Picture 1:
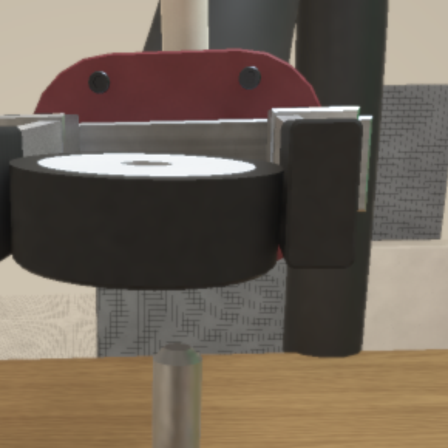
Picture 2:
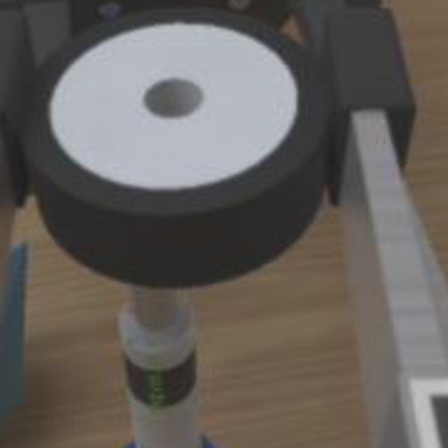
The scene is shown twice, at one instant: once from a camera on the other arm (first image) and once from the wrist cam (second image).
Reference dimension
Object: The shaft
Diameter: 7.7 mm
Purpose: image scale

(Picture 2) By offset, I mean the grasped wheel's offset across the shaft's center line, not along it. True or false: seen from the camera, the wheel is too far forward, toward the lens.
True
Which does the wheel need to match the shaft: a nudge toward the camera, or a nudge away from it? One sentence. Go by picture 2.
It needs a nudge away from the camera.
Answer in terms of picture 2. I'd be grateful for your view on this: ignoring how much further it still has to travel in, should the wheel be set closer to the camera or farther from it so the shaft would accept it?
farther
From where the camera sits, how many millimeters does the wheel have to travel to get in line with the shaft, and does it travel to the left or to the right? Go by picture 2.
5 mm, to the left
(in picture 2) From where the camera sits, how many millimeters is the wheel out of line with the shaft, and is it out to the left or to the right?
5 mm, to the right
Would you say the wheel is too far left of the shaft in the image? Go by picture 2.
No
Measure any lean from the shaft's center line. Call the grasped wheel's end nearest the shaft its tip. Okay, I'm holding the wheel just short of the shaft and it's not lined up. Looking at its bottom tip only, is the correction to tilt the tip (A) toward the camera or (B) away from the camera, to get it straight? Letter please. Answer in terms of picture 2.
B
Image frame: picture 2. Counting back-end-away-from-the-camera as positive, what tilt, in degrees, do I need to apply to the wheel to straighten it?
-2 degrees
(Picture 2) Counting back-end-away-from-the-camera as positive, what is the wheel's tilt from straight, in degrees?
2 degrees
